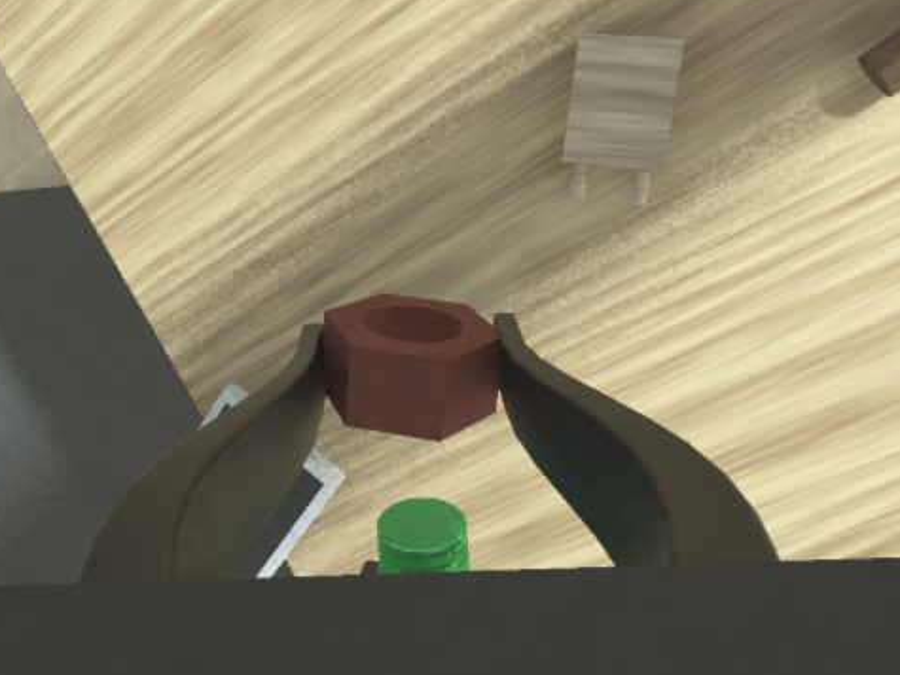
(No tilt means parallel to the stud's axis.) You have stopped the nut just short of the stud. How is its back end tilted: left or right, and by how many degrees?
Right, 8°
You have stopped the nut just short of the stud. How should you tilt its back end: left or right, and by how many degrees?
Left, 8°
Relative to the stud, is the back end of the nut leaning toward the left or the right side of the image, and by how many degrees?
Toward the right side, 8 degrees
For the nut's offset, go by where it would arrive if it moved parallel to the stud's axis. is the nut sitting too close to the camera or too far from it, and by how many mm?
too far from the camera, 2.8 mm
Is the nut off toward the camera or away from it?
away
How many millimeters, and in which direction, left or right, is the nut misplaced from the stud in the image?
1.6 mm, left
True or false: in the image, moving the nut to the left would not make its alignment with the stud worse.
False
